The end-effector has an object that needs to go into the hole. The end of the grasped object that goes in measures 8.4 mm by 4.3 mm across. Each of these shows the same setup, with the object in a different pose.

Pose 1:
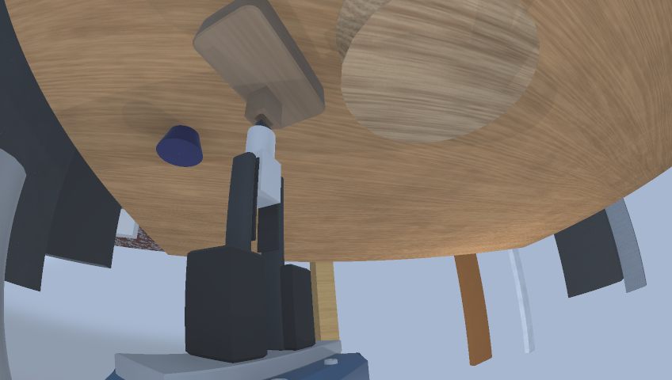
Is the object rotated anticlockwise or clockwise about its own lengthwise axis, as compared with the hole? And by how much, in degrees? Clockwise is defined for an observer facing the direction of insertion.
0.0 degrees

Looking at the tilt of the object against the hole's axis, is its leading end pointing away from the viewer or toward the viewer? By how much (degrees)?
0.0 degrees

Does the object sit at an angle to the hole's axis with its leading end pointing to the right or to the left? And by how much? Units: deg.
0.0 degrees

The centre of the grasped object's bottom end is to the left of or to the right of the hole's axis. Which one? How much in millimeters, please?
0.0 mm

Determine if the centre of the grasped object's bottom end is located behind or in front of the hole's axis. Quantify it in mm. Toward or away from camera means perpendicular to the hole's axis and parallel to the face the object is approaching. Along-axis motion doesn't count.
0.0 mm
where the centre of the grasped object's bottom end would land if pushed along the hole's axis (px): (263, 121)

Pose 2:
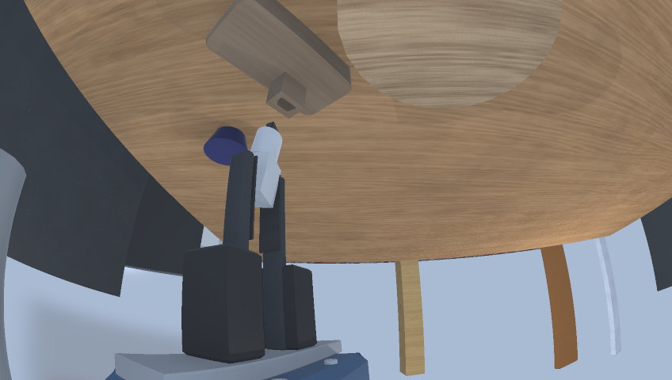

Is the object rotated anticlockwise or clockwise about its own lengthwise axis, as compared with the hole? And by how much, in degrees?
31.3 degrees clockwise

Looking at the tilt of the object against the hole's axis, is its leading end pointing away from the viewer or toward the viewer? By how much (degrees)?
0.5 degrees away

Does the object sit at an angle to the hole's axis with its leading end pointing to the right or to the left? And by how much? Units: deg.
5.8 degrees right

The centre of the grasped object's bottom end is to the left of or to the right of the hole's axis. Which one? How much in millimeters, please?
4.0 mm left

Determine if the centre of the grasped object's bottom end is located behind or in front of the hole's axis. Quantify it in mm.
5.9 mm behind
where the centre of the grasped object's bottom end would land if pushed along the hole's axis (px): (275, 112)

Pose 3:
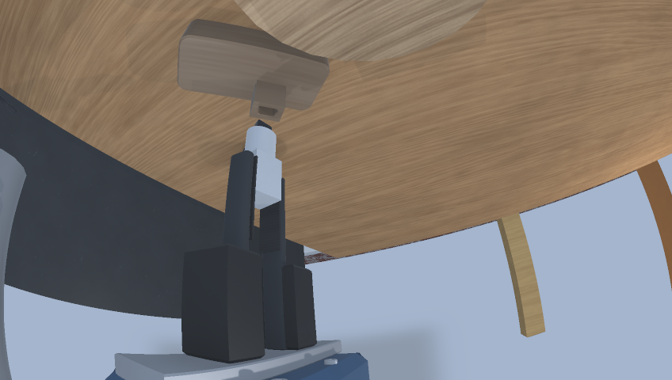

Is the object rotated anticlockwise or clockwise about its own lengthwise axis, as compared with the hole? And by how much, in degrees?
28.4 degrees clockwise

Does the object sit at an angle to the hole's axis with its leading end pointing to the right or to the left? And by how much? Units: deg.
0.9 degrees right

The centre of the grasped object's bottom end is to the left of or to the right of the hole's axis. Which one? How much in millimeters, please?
1.6 mm left

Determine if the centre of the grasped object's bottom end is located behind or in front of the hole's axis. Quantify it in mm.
2.4 mm behind
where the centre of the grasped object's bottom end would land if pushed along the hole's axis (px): (263, 115)

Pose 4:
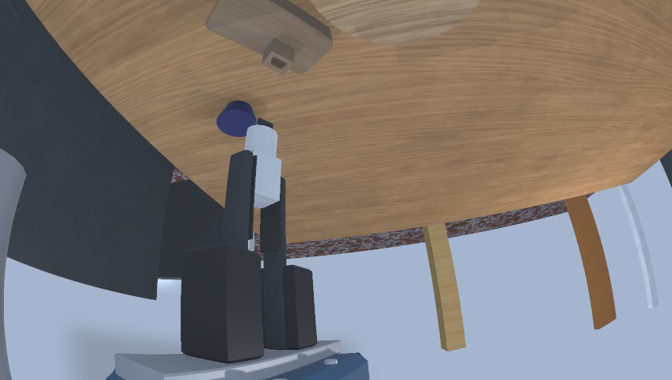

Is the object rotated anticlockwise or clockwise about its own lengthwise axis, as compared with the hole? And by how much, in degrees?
4.0 degrees clockwise

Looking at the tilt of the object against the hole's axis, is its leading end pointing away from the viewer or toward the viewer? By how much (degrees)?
4.0 degrees toward

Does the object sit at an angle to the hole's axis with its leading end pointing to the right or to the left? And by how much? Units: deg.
1.5 degrees right

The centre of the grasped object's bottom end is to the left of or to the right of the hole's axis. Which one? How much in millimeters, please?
4.0 mm left
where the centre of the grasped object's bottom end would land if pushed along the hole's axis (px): (270, 63)

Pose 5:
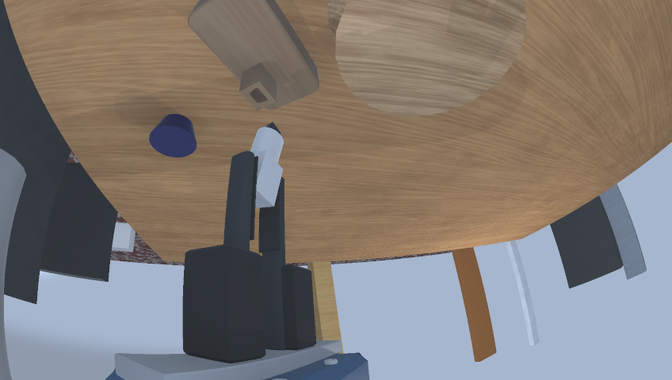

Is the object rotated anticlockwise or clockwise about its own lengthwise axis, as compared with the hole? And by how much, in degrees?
1.2 degrees clockwise

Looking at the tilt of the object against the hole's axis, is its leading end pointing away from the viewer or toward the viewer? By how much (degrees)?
0.2 degrees away

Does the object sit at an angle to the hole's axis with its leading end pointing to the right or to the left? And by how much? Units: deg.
14.0 degrees right

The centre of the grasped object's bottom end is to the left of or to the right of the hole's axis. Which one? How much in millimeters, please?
7.9 mm right

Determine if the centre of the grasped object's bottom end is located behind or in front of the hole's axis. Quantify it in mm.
9.7 mm behind
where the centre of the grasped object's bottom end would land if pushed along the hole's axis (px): (273, 111)

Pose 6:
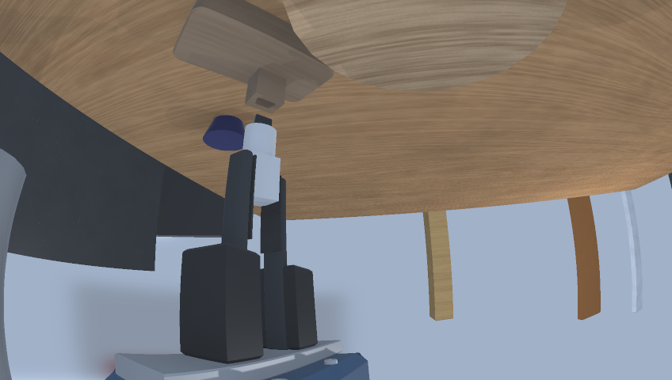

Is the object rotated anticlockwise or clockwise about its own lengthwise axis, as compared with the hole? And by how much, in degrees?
0.0 degrees

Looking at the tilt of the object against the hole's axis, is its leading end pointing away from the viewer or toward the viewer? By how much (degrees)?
0.2 degrees toward

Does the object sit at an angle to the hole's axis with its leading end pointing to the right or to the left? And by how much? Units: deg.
0.4 degrees right

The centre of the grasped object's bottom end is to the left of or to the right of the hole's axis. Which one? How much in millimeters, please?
0.2 mm left

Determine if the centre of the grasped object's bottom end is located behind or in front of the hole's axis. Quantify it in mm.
0.4 mm behind
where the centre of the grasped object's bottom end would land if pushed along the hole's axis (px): (263, 104)

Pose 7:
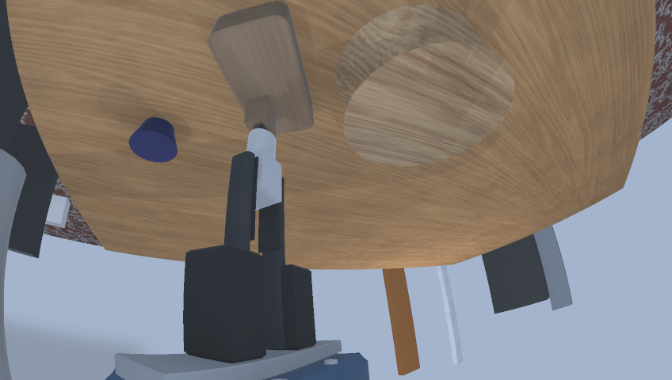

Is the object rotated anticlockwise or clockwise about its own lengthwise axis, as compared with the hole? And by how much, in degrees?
16.8 degrees anticlockwise

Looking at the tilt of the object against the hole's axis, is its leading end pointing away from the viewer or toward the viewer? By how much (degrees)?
6.3 degrees away

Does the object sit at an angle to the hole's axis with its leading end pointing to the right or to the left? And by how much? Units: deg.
2.2 degrees right

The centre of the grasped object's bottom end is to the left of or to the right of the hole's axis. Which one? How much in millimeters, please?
1.5 mm right

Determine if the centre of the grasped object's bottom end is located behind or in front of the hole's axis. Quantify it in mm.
0.6 mm in front
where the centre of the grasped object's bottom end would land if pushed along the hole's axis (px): (263, 129)

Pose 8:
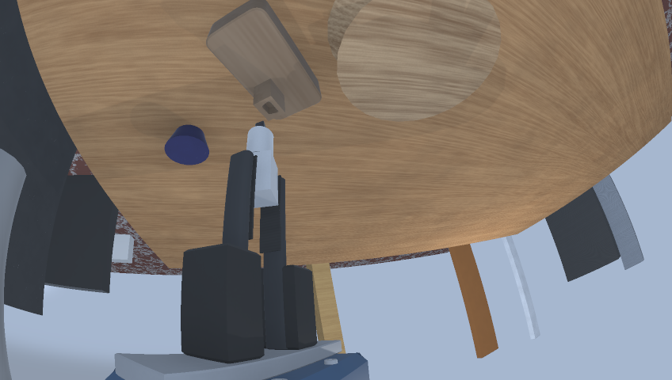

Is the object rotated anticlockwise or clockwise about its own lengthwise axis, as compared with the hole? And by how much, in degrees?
20.8 degrees clockwise

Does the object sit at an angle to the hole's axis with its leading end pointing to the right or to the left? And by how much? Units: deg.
3.1 degrees right

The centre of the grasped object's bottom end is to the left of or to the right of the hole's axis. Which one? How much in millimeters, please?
4.3 mm left

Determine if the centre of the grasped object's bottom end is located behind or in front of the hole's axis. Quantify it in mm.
6.7 mm in front
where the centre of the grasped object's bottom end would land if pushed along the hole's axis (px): (261, 99)
